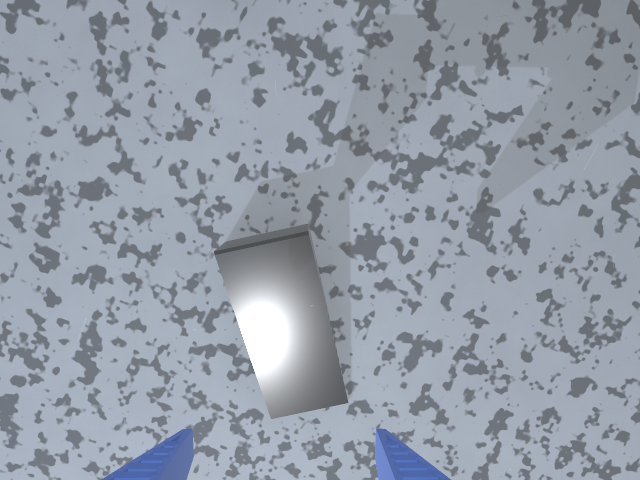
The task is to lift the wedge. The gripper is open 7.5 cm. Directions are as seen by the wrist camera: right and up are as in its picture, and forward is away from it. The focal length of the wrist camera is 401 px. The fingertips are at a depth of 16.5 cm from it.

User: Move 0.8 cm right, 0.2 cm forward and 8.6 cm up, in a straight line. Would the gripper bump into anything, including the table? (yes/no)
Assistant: no

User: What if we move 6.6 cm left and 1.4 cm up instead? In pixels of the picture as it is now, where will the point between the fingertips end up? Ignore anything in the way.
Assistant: (125, 407)

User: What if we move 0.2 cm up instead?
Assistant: (284, 438)
